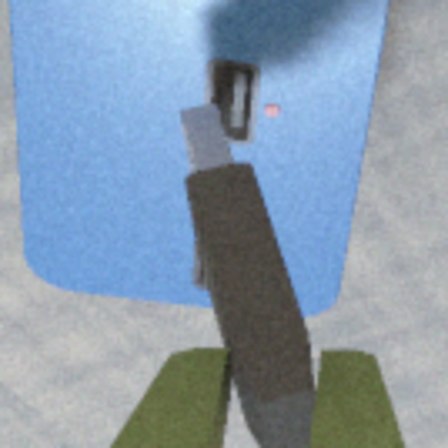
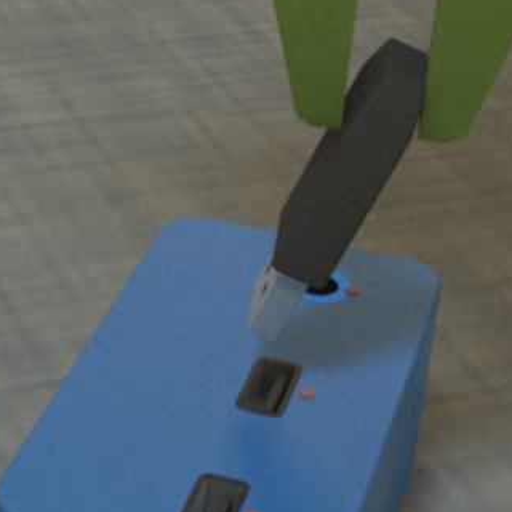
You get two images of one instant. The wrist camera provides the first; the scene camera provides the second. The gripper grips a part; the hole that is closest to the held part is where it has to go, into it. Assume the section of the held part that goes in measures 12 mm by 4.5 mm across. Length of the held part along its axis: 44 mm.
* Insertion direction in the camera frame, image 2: [-0.06, 0.86, 0.50]
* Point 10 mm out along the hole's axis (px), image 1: (220, 155)
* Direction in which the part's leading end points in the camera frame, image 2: [-0.38, 0.74, 0.55]
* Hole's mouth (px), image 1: (231, 103)
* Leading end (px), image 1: (202, 139)
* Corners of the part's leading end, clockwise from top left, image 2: (254, 284), (282, 296), (274, 344), (245, 331)

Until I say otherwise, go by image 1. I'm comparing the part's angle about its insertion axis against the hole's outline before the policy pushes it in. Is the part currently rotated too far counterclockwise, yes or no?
Yes.

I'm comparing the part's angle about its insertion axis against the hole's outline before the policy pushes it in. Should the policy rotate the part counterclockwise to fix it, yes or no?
No.
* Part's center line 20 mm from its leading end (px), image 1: (238, 257)
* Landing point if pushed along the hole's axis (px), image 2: (258, 374)
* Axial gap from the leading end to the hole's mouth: 10.2 mm

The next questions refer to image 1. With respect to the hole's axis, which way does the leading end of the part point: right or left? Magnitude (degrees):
20° left

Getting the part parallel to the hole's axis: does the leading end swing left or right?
Right
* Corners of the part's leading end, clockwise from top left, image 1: (178, 108), (215, 101), (225, 168), (190, 176)
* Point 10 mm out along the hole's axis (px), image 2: (276, 327)
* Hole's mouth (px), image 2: (269, 386)
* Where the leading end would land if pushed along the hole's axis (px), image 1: (214, 86)
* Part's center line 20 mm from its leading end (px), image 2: (325, 207)

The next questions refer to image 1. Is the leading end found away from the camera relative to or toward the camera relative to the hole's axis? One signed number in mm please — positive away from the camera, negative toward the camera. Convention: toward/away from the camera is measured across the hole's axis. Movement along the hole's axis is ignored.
-2.2

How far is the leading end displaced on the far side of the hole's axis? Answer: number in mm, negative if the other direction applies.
-2.2
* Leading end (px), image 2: (264, 314)

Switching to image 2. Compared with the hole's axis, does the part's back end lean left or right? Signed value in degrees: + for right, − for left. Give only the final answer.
20

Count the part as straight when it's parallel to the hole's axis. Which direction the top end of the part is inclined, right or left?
It is inclined to the right.

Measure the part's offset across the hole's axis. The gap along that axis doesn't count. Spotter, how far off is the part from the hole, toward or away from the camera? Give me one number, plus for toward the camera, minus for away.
-2.9 mm

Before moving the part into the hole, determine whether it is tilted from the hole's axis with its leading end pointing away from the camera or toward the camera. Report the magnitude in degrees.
4° away

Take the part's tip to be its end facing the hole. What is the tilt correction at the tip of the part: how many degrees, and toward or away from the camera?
4° toward the camera
